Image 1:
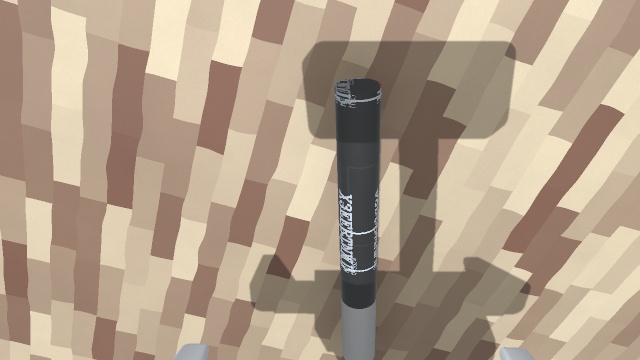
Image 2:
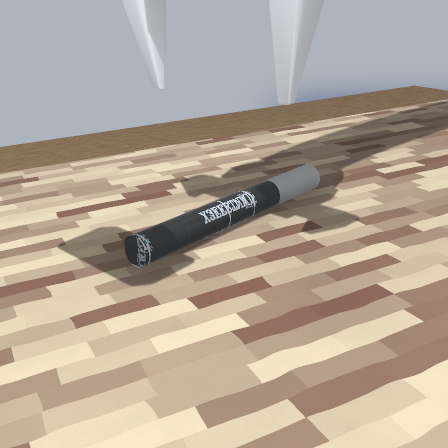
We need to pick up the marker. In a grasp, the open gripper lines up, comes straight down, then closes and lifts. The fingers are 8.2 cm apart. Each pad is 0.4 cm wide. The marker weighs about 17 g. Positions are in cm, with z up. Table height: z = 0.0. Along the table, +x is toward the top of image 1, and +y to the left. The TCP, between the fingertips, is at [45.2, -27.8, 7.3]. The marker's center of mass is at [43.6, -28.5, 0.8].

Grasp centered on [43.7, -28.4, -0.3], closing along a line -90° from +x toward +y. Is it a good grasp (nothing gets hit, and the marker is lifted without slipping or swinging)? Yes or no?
No
